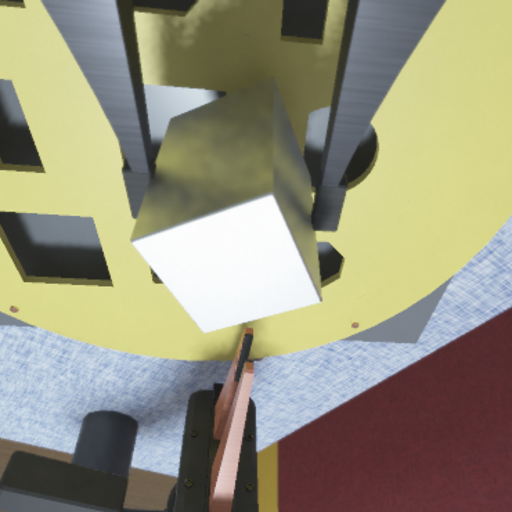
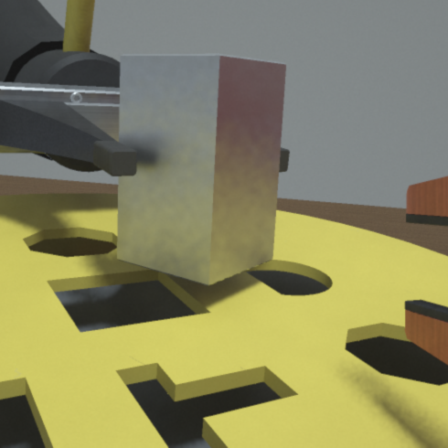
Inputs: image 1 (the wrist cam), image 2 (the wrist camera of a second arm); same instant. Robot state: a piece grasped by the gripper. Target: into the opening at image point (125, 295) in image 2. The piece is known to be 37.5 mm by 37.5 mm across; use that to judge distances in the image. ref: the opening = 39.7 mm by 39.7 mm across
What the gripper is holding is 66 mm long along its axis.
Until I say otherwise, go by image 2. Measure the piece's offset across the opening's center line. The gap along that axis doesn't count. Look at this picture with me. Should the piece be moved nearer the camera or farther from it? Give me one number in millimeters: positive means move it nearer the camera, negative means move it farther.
+15 mm

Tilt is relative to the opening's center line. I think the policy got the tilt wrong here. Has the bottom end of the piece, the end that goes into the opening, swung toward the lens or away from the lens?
toward

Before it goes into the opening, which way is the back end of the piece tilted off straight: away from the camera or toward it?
The back end is tilted 2° away from the camera.

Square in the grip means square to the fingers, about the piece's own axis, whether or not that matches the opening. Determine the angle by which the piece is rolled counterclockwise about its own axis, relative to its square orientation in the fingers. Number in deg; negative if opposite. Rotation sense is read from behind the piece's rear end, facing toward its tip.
26

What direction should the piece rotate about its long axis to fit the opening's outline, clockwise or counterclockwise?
Clockwise

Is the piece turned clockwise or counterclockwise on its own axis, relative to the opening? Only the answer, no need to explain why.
Counterclockwise

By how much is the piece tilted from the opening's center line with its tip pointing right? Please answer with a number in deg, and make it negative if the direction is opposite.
1

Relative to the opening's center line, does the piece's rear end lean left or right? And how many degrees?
Left, 1°
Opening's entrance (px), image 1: [172, 141]
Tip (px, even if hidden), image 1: [244, 148]
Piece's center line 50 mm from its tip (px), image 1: [236, 235]
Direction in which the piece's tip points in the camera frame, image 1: [-0.02, -0.76, 0.65]
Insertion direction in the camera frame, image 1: [-0.02, -0.79, 0.61]
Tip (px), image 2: [196, 260]
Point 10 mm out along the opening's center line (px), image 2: [126, 265]
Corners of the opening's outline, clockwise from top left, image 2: [46, 280], [158, 268], [211, 312], [80, 332]
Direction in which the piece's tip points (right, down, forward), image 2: [-0.04, 0.98, 0.19]
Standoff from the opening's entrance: 8 mm
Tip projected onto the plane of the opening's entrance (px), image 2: [195, 281]
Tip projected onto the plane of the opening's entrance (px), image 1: [245, 137]
